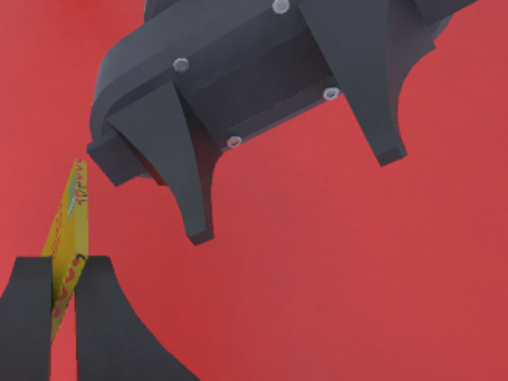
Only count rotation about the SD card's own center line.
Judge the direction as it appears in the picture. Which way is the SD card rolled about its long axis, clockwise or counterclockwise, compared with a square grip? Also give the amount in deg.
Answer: Clockwise, 17.7°

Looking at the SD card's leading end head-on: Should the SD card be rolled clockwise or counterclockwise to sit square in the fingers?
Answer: Clockwise

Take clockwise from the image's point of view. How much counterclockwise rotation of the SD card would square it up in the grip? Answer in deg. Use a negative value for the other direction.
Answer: 17.7

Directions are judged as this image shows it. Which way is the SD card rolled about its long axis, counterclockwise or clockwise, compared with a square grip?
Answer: Clockwise
